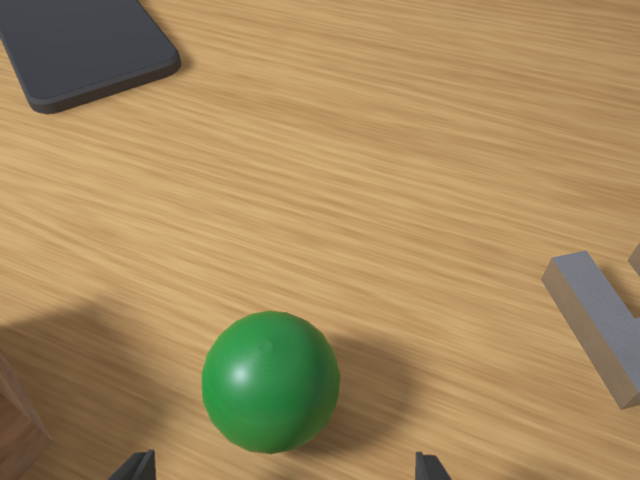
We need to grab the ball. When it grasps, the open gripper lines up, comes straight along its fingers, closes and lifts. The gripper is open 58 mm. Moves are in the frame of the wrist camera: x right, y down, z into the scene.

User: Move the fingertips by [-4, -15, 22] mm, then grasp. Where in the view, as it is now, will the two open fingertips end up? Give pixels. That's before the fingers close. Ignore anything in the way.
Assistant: [164, 373] and [383, 374]

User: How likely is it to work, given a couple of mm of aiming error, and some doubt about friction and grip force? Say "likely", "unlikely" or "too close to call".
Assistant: likely
